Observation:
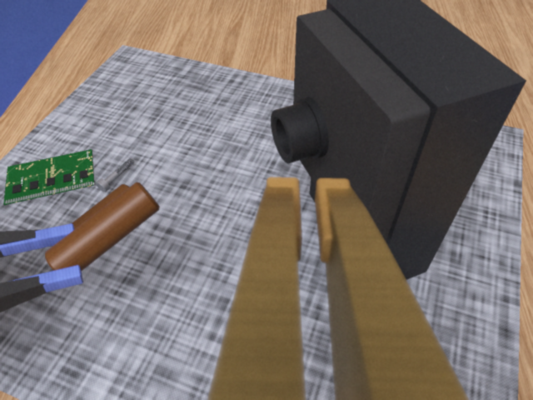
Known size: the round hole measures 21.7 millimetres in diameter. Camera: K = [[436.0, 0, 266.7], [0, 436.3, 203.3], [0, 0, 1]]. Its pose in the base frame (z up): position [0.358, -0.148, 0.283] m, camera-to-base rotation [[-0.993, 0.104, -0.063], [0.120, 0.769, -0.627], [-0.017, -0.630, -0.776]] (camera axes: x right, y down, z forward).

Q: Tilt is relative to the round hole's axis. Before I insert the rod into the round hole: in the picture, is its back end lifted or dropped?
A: Dropped

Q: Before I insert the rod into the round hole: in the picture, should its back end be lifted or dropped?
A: Lifted

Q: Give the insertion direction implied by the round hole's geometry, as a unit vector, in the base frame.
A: [-0.97, -0.26, 0.00]

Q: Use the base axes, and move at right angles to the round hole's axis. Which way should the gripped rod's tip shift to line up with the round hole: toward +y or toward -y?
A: -y

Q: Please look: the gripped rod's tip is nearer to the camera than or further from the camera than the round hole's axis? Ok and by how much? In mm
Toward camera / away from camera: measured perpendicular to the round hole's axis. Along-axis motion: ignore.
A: 2.7 mm nearer

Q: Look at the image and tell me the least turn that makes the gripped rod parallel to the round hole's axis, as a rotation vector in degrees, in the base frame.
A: [4, -15, -15]

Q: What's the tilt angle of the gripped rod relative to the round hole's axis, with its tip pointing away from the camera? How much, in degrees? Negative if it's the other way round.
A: -1.4
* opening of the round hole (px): (280, 137)
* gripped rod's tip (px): (149, 194)
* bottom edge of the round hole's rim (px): (285, 155)
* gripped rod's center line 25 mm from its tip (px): (112, 223)
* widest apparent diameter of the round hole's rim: 37 px
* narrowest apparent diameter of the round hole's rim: 11 px
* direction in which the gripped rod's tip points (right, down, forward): [0.76, -0.63, 0.15]
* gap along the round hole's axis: 81.6 mm
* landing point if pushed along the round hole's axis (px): (286, 153)
